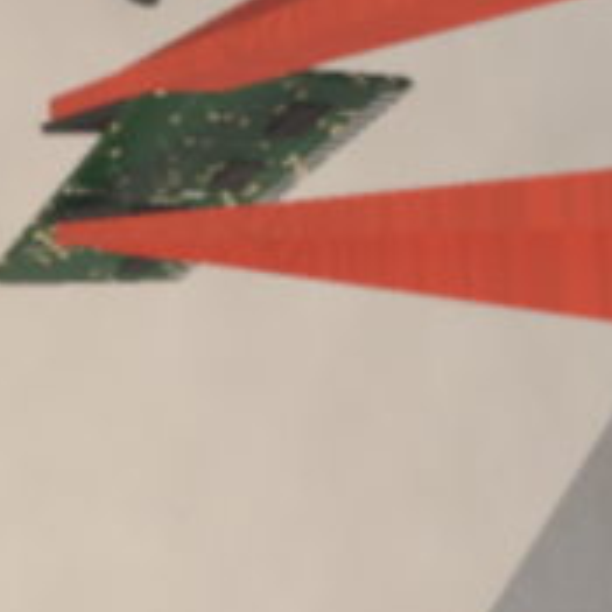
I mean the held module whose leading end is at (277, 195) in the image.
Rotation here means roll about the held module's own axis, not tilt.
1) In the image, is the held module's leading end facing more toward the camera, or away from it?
away
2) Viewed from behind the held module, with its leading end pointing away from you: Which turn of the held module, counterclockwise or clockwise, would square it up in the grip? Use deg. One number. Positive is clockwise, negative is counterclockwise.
+24.6
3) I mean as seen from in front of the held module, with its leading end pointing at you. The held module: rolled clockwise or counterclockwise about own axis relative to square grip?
clockwise
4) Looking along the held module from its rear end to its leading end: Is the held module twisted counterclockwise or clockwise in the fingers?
counterclockwise
